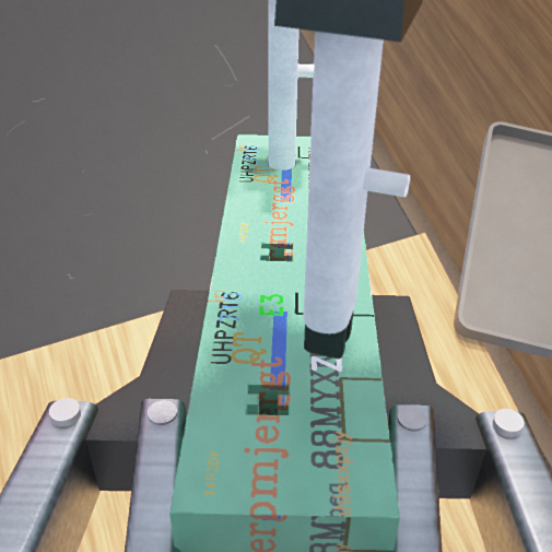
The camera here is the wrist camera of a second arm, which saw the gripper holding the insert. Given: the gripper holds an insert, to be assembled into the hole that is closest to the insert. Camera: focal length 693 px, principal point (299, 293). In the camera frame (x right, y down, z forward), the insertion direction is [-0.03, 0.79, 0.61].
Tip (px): (327, 345)
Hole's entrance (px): (268, 398)
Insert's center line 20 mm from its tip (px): (335, 231)
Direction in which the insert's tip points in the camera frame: [-0.03, 0.78, 0.63]
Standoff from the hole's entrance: 7 mm
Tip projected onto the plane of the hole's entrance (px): (325, 377)
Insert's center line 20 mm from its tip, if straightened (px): (335, 229)
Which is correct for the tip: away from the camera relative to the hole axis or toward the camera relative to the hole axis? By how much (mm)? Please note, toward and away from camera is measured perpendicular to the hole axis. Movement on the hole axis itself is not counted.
Away, 5 mm
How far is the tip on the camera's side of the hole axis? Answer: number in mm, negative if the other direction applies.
-5
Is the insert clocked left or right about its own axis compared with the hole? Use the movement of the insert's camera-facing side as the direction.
Left
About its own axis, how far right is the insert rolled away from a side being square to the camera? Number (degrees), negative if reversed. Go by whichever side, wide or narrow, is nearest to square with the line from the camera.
-12
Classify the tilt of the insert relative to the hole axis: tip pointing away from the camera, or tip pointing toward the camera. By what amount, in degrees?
Away, 2 degrees
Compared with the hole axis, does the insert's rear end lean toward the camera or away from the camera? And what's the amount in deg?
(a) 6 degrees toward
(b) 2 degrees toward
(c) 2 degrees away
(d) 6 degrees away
b
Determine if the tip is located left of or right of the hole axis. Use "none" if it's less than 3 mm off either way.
Right
